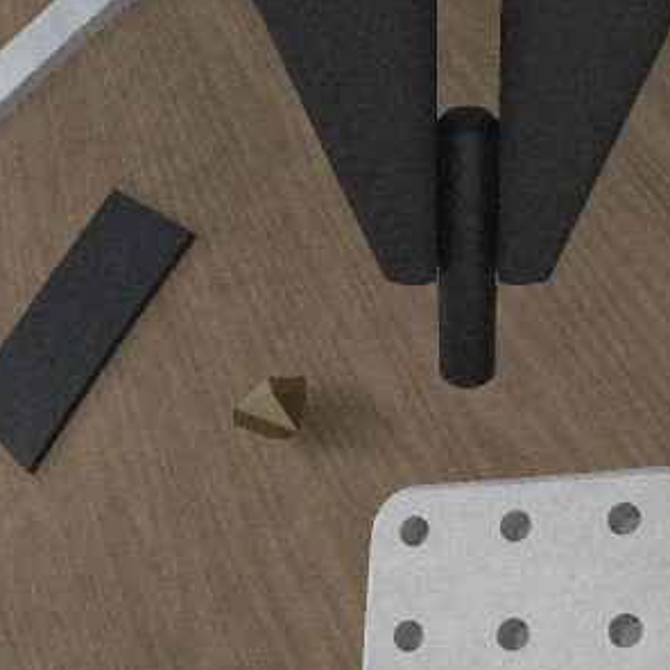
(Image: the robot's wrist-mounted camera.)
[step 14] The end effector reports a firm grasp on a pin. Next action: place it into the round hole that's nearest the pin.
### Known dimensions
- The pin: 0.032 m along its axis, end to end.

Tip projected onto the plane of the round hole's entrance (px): (615, 545)
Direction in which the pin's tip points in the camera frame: [-0.03, 0.85, 0.53]
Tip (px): (467, 378)
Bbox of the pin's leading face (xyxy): [449, 368, 485, 389]
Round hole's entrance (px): (623, 518)
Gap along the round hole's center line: 84 mm
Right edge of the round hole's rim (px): (640, 517)
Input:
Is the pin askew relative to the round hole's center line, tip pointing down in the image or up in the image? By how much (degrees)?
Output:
Down, 30°
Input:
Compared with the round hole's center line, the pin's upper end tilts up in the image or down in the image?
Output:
Up
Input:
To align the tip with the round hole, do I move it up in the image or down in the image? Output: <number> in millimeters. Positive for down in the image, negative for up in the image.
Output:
-5
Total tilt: 35°
